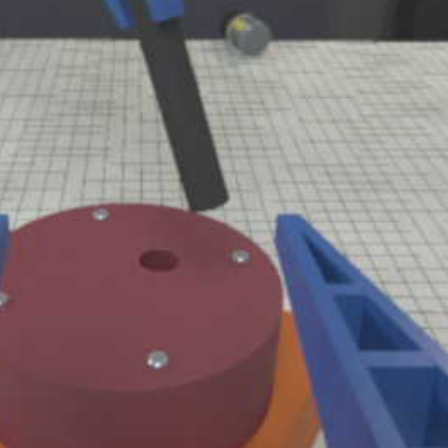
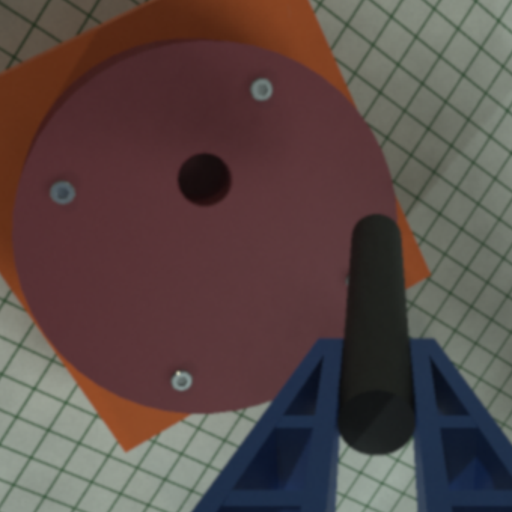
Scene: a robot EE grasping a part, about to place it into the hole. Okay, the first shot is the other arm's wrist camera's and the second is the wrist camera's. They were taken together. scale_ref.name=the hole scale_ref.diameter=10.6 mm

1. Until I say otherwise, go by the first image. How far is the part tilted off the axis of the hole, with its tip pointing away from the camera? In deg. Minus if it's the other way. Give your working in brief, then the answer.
If it were straight, the part would be seen about 61° from end-on
It's seen about 72° from end-on
Its tail end leans 72 - 61 = 11° farther from the camera, so its tip points closer to the camera
=> -11
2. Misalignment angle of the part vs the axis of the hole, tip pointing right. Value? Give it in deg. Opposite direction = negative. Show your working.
Tip at (209, 203)
30 mm back along its center line: (170, 69)
If it were straight, that would be at (216, 70)
The difference has a component of 46.1 px left
At about 5.0 px/mm, that's 46.1 / 5.0 = 9.2 mm
Its tail end leans asin(9.2 / 30) = 18° that way, so its tip points right
=> +18
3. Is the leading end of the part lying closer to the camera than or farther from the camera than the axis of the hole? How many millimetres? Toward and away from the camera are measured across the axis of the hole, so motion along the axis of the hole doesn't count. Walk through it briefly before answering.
The first image: tip at (209, 203), hole at (159, 259)
The second image: tip at (376, 237), hole at (205, 179)
Let g be the gap along the axis, d the offset away from the first image's camera, and s the offset to the right in the first image
s ≈ 11.2 mm
In the first image it looks 12.1 mm out along the axis: 0.83 g + 0.55 d - 0.02 s = 12.1
In the second image it looks 27.3 mm out along the axis: 0.22 g - 0.95 d - 0.21 s = 27.3
Solving: g = 30.8 mm, d = -24.1 mm
=> 24.1 mm closer
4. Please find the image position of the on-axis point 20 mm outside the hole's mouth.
(161, 192)
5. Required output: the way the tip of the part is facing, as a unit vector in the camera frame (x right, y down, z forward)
[0.29, 0.93, 0.24]
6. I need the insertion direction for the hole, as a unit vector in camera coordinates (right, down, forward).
[-0.01, 0.89, 0.45]
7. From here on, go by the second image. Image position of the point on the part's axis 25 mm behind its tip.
(376, 297)
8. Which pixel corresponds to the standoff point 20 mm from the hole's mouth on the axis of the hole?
(222, 198)
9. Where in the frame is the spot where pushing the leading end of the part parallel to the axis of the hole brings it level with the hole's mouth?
(327, 203)
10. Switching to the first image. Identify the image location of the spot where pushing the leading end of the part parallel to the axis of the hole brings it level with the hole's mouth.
(202, 319)
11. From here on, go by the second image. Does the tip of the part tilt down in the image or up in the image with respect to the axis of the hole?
up
